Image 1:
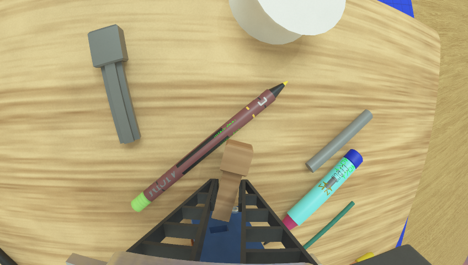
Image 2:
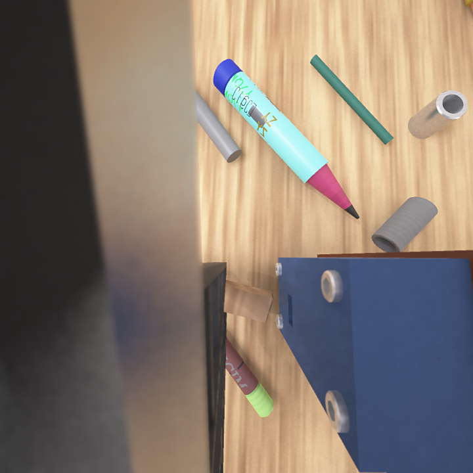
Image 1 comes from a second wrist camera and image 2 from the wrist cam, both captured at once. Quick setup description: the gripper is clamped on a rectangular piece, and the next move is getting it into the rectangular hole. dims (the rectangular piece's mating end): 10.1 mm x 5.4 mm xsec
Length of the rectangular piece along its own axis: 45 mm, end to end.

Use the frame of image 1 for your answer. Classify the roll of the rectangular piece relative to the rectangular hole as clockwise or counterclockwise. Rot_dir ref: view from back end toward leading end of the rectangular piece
clockwise

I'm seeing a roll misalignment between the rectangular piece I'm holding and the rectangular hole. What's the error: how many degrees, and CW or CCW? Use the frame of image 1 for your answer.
17° CW

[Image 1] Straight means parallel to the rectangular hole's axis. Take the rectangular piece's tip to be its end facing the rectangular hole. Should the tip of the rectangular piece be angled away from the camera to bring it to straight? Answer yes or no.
yes

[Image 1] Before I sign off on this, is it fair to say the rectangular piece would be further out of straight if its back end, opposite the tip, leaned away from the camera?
Yes

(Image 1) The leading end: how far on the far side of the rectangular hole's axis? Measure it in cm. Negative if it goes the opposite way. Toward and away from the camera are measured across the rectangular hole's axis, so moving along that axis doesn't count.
0.03

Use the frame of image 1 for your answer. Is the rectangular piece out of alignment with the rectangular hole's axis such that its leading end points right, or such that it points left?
left

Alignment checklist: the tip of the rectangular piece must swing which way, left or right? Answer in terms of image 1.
right
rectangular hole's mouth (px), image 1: x=218, y=229
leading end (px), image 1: x=220, y=218
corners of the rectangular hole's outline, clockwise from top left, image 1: x=208, y=227, x=226, y=224, x=229, y=230, x=210, y=233
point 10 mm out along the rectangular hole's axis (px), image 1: x=218, y=215
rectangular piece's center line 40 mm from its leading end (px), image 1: x=237, y=153
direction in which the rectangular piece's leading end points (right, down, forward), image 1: [-0.25, 0.95, 0.18]
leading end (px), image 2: x=269, y=307
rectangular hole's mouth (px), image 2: x=290, y=310
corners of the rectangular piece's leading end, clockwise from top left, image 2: x=272, y=293, x=273, y=299, x=266, y=321, x=265, y=314
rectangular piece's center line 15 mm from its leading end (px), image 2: x=230, y=296
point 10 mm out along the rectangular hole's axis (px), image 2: x=263, y=310
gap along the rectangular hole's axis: 0.77 cm
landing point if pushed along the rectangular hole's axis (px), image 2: x=290, y=307
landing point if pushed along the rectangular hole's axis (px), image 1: x=220, y=228
